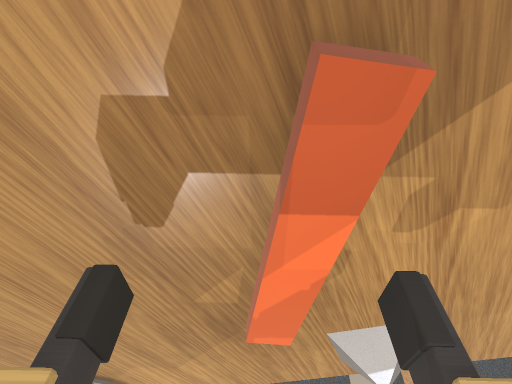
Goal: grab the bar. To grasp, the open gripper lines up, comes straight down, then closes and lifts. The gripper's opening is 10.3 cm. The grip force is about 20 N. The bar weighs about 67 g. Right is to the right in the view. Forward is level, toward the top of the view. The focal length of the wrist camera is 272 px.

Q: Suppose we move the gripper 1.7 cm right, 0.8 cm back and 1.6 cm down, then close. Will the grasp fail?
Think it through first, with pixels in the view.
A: Open fingertips: [182, 259] and [405, 264]
Their height above the table: 1.1 cm
Way in: clear.
The fingers overlap it by 0.3 cm from their tips.
Width at the pads: 3.1 cm
Once gripped, the pads press on it about 5° from head-on.
Weight: about 67 g
Center of mass: [296, 255], 0.0 cm horizontally from the middle of where it's gripped
The pads can hold that.
Answer: No.
